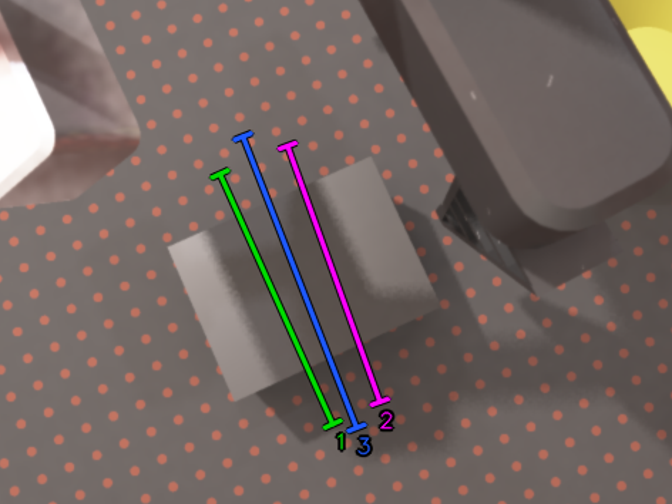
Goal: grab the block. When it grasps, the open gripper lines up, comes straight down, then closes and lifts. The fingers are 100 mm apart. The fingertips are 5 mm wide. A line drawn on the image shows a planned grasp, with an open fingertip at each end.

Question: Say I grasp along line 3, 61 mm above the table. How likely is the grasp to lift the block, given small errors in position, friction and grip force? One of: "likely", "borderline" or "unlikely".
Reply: unlikely
